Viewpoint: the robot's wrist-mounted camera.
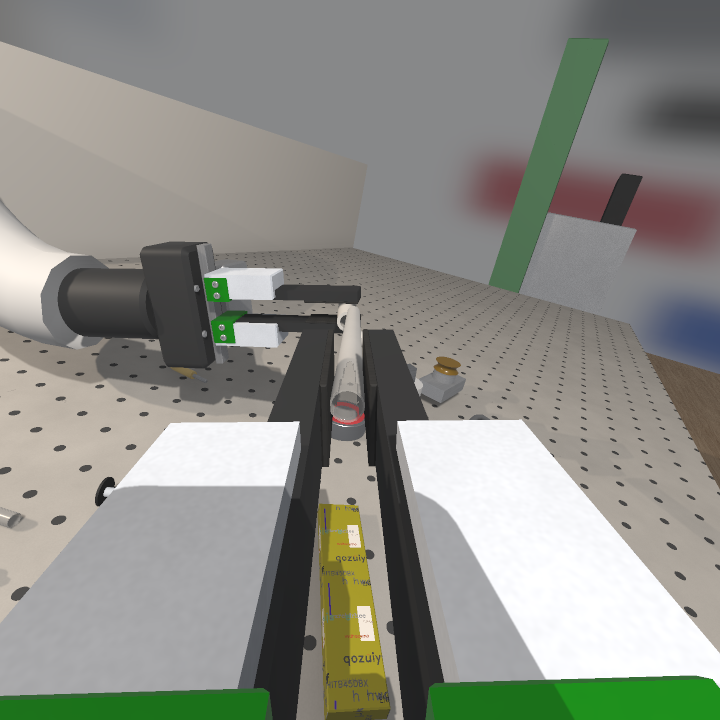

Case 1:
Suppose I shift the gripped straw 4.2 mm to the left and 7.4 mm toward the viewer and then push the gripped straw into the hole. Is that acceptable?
Not yet. That move goes the wrong way. Tilt the gripped straw's rear end 9° away from the viewer, pivoting on its tip. Shift the gripped straw 4.2 mm to the left and 7.4 mm away from the viewer. Then push it straight in.
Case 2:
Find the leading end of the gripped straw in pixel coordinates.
(353, 312)
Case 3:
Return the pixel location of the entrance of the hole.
(347, 321)
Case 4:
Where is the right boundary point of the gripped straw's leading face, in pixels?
(359, 312)
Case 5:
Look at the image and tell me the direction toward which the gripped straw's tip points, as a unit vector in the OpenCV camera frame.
[-0.01, -0.25, 0.97]
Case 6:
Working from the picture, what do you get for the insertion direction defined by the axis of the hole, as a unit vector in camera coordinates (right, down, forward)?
[-0.03, -0.39, 0.92]
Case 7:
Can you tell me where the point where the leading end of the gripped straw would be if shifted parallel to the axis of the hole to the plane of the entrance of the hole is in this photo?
(353, 310)
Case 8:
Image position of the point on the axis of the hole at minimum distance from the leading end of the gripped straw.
(347, 323)
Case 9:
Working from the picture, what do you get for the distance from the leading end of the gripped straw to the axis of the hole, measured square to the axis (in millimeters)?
8.5 mm
